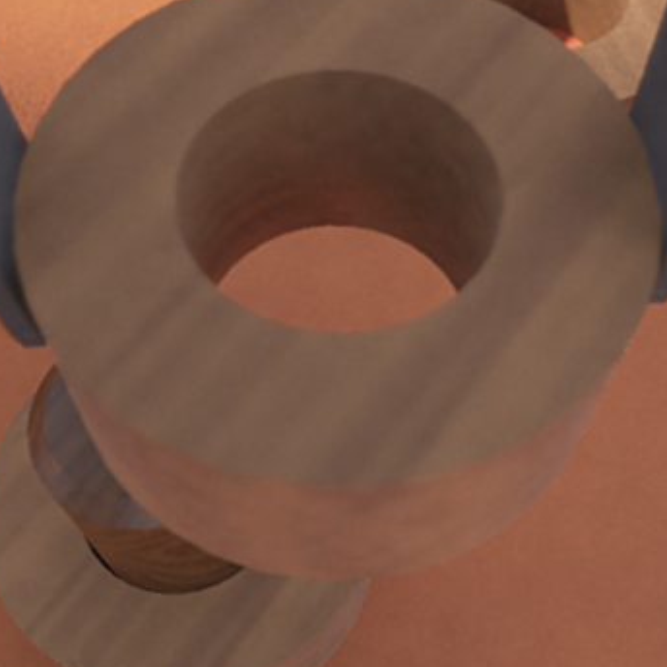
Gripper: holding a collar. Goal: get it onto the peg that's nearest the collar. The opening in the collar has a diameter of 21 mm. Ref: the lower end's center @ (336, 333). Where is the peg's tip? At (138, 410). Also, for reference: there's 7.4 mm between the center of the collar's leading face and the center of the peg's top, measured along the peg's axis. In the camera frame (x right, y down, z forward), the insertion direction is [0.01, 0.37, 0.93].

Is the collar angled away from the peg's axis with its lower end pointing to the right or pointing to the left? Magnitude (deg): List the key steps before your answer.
Lower end at (336, 333)
10 mm back along its center line: (338, 256)
If it were straight, that would be at (333, 263)
The difference has a component of 6.4 px to the right
At about 14.23 px/mm, that's 6.4 / 14.23 = 0.4 mm
Its upper end leans asin(0.4 / 10) = 2° that way, so its lower end points to the left
So: left, 2°
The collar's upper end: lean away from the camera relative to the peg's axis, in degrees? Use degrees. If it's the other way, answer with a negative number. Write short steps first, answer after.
Lower end at (336, 333)
10 mm back along its center line: (338, 256)
If it were straight, that would be at (333, 263)
The difference has a component of 5.3 px further from the camera
At about 12.35 px/mm, that's 5.3 / 12.35 = 0.4 mm
Its upper end leans asin(0.4 / 10) = 2° that way, so its lower end points nearer to the camera
So: 2
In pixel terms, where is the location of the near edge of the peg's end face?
(156, 495)
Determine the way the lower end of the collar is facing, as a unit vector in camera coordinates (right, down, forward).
[-0.02, 0.42, 0.91]
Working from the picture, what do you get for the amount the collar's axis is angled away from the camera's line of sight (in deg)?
32°
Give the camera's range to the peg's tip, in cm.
8.8 cm
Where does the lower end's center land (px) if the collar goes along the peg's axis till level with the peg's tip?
(338, 376)
